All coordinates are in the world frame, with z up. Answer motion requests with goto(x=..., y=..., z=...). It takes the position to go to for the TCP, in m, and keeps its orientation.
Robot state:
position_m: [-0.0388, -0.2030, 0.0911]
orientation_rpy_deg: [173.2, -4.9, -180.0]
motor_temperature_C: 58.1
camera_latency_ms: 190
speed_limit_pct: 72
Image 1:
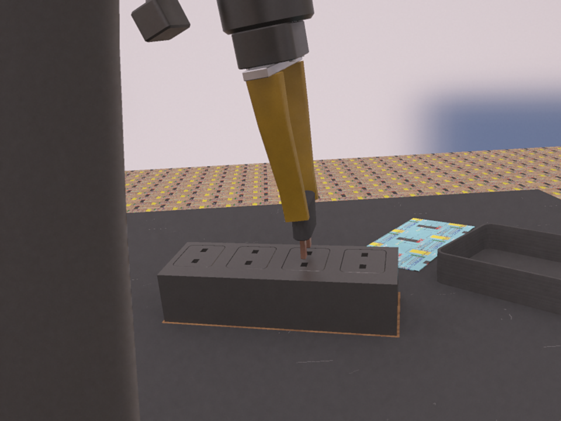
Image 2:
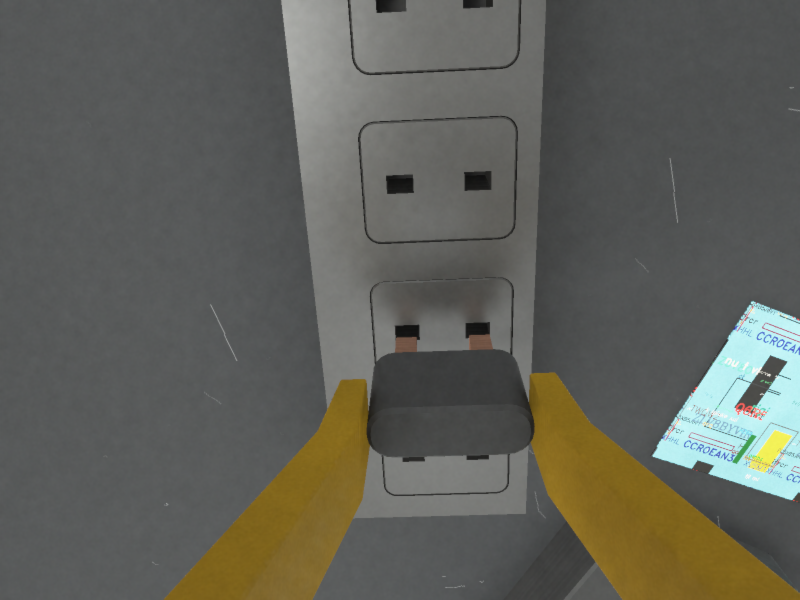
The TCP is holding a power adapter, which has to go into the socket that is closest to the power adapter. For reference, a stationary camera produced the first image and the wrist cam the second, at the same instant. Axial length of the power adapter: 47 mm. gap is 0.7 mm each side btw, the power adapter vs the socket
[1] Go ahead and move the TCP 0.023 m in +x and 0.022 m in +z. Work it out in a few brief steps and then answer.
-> Now at [-0.0388, -0.2030, 0.0911]
Move by [0.0230, 0.0000, 0.0220]
x: -0.0388 + 0.0230 = -0.0158
y: -0.2030 + 0.0000 = -0.2030
z: 0.0911 + 0.0220 = 0.1131
So: goto(x=-0.0158, y=-0.2030, z=0.1131)

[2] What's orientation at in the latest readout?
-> [173.2, -4.9, -180.0]
